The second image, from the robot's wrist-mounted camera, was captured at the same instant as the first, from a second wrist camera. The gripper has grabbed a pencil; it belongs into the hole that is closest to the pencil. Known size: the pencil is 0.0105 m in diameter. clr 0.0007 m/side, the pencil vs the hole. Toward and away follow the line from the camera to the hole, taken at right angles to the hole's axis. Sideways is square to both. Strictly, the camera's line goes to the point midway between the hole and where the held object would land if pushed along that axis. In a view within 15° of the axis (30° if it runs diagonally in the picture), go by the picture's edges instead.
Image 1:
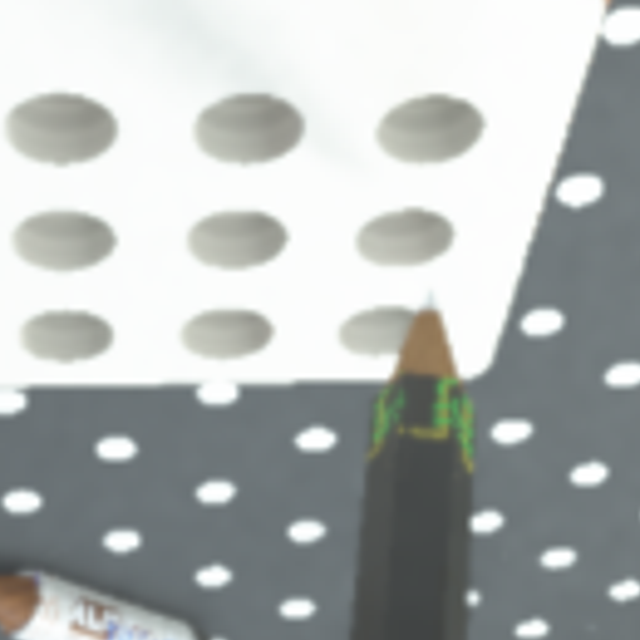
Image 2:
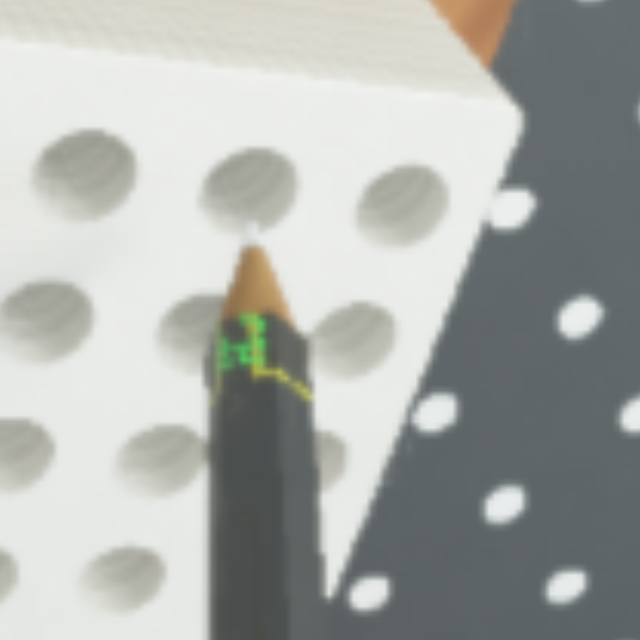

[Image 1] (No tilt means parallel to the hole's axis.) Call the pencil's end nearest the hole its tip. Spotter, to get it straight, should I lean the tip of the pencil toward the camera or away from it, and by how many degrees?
Toward the camera, 15°
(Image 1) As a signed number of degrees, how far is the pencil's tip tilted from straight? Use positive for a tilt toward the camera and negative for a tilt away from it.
-15°
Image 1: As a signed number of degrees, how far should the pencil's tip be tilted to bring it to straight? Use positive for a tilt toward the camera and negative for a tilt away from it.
+15°
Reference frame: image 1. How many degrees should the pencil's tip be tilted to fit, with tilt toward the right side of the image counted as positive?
-8°
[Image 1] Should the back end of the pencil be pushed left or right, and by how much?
Right, 8°
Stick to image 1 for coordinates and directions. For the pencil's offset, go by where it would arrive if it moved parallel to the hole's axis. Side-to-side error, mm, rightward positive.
2 mm
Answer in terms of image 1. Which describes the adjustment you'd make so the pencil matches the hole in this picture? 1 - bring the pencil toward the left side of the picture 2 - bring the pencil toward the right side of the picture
1
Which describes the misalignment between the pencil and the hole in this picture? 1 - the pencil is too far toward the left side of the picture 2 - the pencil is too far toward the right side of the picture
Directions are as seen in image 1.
2
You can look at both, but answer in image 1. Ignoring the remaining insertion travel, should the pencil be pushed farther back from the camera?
Yes.
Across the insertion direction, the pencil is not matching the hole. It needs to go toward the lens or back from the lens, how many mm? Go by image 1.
Back from the lens, 3 mm.
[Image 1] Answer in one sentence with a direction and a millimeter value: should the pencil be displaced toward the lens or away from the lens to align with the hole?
It should be displaced 3 mm away from the lens.
